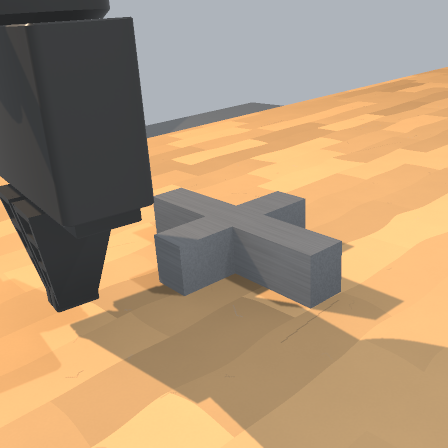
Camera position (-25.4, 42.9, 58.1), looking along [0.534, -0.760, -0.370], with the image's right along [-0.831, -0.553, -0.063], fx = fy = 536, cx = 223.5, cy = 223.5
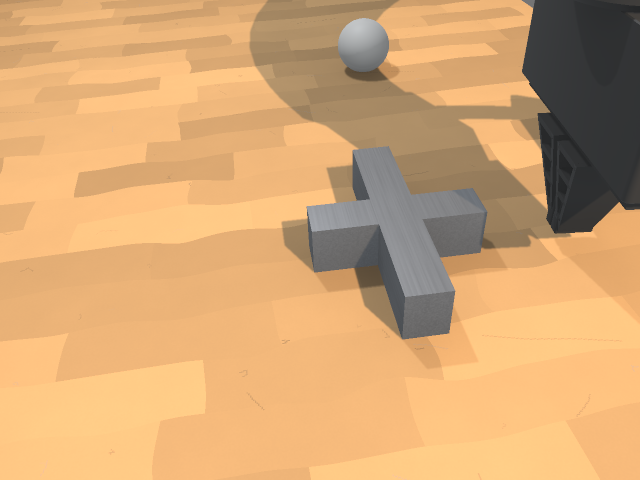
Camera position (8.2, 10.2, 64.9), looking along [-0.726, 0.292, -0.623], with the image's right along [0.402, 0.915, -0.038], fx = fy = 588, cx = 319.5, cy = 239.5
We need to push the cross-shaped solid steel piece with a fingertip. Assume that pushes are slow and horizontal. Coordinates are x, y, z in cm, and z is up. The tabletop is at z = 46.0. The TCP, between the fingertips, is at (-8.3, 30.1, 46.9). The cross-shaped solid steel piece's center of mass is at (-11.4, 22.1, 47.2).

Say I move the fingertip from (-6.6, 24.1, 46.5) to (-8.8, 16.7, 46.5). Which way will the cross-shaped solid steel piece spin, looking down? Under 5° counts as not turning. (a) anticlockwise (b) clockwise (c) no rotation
b
